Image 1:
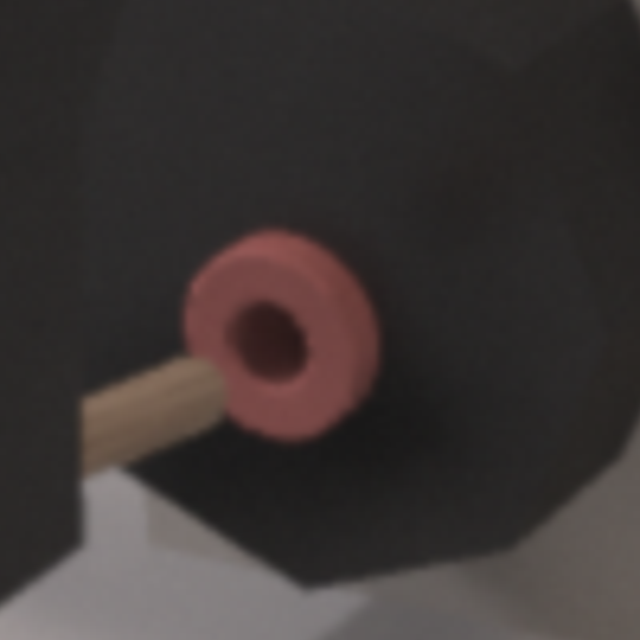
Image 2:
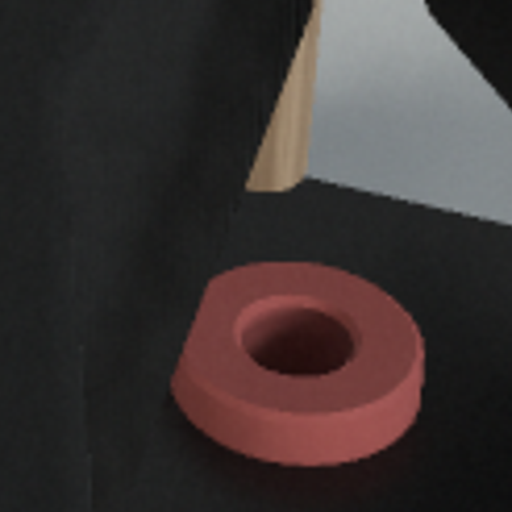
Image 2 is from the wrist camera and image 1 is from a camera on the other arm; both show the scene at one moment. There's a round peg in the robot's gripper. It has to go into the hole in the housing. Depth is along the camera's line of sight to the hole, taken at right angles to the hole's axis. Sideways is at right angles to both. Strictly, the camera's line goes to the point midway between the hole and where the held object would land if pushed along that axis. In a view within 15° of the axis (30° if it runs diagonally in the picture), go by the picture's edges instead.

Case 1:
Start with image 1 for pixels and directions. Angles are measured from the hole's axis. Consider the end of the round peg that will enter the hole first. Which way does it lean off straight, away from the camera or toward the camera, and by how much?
Away from the camera, 5°

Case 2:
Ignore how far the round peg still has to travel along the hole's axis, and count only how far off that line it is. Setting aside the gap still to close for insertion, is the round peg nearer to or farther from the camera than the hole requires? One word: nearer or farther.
nearer

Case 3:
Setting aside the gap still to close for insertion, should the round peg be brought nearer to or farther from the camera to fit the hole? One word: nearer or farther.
farther

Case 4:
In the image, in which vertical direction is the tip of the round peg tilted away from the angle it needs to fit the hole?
Down

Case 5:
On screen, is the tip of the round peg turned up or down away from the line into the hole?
down
